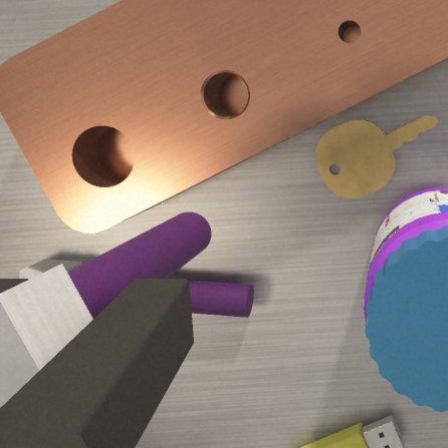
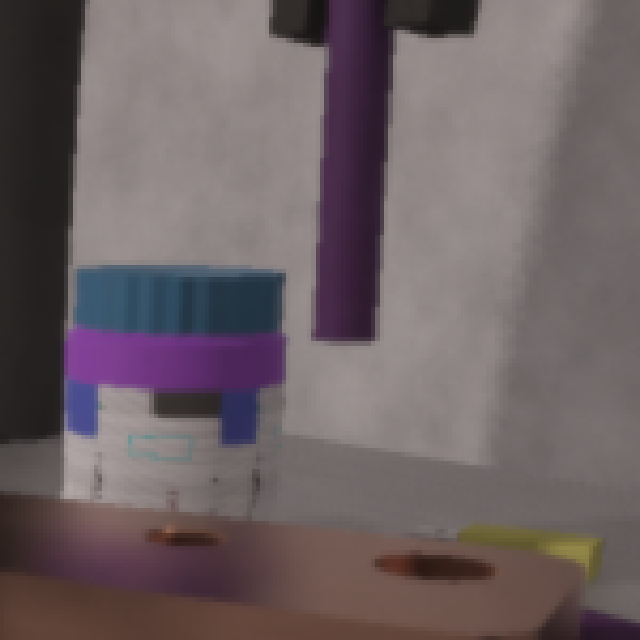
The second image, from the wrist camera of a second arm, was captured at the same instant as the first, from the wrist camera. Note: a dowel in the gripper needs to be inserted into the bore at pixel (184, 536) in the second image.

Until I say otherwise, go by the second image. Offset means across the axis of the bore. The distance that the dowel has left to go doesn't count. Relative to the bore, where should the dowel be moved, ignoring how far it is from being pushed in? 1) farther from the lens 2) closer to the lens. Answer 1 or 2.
2
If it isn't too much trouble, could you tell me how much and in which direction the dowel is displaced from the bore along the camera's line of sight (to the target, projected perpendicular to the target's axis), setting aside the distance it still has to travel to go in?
25 mm away from the camera
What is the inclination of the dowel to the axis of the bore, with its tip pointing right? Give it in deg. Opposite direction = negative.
+1
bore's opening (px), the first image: (225,94)
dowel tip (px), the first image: (189,233)
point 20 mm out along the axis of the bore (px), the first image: (203,95)
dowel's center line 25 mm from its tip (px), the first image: (149,258)
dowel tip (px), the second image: (344,340)
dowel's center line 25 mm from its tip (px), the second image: (352,197)
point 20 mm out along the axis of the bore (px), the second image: (189,422)
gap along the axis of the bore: 32 mm
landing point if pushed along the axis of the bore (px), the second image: (332,516)
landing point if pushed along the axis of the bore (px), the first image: (226,209)
